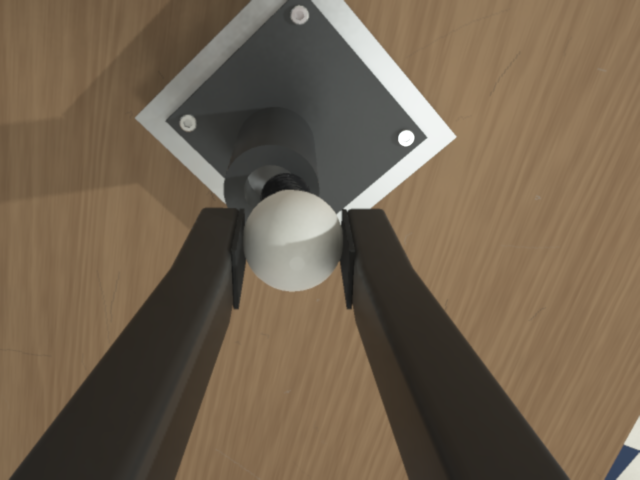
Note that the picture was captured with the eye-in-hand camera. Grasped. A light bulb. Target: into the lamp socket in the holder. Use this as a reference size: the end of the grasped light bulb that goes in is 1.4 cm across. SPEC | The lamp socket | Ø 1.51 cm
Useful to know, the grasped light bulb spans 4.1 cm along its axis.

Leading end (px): [285, 195]
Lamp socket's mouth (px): [271, 191]
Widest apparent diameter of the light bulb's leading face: 49 px
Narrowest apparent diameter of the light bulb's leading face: 45 px
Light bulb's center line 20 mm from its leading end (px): [290, 225]
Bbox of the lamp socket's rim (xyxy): [244, 165, 298, 216]
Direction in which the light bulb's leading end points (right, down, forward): [-0.11, -0.42, 0.90]
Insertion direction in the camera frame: [-0.04, -0.42, 0.91]
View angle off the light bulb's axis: 21°
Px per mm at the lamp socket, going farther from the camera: 3.4
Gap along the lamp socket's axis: 1.6 mm
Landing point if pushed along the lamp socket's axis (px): [285, 193]
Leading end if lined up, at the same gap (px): [271, 193]
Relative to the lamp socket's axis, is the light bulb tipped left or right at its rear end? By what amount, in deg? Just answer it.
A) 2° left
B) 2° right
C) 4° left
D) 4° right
D
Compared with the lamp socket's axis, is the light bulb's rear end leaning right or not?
Yes
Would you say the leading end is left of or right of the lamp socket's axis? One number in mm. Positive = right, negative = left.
3.9
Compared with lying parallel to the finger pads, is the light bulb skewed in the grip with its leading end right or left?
Left
